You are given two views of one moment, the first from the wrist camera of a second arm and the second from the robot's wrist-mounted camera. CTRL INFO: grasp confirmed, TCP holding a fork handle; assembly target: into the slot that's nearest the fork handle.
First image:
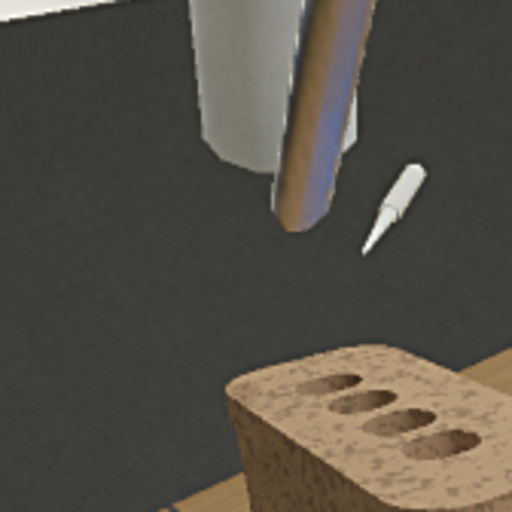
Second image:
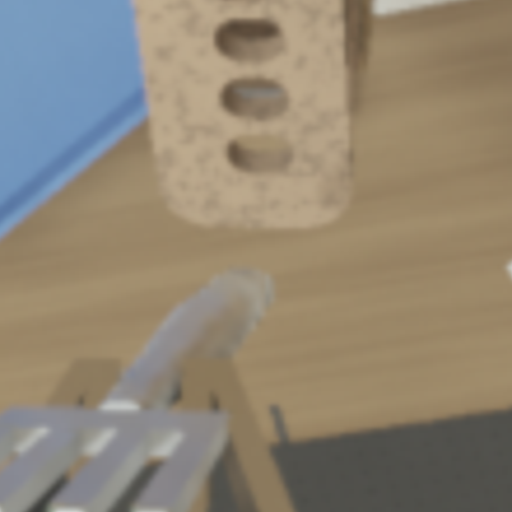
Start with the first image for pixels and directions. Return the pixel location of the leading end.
(297,220)

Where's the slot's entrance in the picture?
(329,384)

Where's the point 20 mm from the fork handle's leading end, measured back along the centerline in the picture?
(315,125)

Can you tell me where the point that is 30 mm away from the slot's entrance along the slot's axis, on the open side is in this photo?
(302,197)

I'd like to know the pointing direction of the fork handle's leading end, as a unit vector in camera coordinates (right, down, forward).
[-0.18, 0.50, 0.85]

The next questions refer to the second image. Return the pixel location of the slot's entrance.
(259,154)

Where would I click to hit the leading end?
(245,289)

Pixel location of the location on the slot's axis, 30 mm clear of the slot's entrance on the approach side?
(241,291)

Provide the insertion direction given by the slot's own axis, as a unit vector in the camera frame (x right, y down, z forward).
[0.08, -0.63, 0.77]

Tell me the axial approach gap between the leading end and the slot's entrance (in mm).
26

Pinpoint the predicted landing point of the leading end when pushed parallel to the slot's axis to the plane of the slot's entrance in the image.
(261,170)

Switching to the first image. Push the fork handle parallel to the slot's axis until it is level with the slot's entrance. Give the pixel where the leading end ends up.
(319,378)

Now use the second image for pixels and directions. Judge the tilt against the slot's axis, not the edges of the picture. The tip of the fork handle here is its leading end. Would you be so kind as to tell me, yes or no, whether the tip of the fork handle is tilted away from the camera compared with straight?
Yes

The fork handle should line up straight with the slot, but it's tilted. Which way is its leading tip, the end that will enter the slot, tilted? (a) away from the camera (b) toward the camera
a

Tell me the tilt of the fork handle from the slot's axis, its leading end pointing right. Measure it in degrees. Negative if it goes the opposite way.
4

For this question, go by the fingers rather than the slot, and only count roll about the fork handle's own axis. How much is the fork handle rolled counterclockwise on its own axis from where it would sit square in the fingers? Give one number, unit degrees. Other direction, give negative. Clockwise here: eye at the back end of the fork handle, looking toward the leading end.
-1
